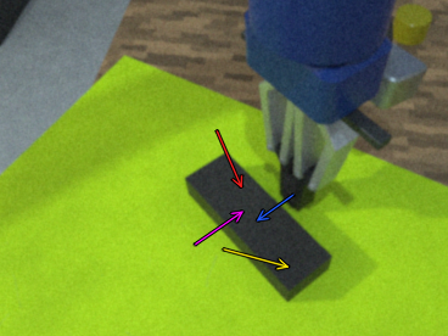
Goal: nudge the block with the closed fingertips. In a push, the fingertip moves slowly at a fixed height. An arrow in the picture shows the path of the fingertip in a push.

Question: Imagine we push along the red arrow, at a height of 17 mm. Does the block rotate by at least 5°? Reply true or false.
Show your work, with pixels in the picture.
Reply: The push goes from (216, 130) to (241, 186).
In the picture, it goes mostly down.
The center of mass is at (255, 222).
The push's line passes through the center of mass.
Pushing down, through the center of mass, slides it with almost no turn.
Answer: false
